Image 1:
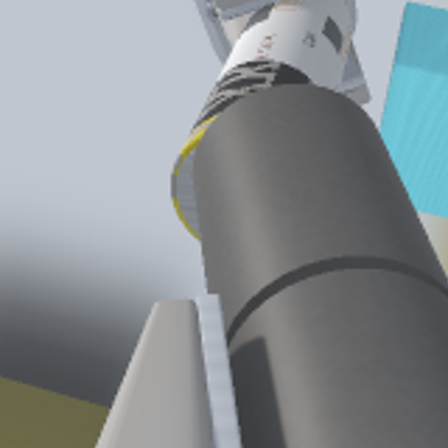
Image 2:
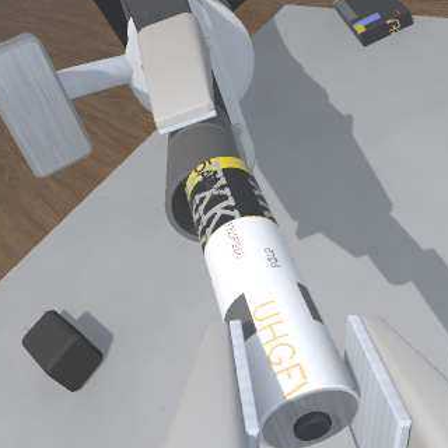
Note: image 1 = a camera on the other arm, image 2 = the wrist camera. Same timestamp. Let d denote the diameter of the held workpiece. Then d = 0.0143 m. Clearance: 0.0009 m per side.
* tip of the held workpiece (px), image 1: [239, 195]
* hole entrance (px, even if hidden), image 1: [289, 171]
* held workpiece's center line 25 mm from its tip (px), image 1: [276, 94]
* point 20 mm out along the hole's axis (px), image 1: [262, 76]
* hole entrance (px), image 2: [209, 204]
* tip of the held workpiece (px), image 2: [219, 184]
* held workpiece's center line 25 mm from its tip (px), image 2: [254, 275]
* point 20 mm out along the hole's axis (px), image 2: [215, 254]
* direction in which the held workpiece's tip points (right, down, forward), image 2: [-0.22, -0.54, 0.81]
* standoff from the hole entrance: 2.0 mm
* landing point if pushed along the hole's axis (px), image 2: [218, 180]
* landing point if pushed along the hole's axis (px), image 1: [242, 207]
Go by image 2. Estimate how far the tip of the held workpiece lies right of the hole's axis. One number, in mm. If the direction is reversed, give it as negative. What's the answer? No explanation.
2.8
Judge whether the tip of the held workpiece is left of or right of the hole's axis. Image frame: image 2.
right
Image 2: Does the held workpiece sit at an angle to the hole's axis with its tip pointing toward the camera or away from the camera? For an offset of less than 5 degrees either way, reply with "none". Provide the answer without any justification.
toward
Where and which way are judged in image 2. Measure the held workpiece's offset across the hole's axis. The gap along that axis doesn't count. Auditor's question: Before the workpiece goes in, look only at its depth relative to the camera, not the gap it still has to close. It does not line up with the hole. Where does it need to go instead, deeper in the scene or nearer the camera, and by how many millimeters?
Deeper in the scene, 5.2 mm
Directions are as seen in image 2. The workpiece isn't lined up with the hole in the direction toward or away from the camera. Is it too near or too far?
Too near
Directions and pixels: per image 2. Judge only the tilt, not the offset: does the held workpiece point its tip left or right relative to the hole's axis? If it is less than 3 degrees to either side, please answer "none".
left
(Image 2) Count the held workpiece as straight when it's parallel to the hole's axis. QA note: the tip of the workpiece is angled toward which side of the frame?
Left
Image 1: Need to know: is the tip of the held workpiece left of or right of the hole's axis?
left
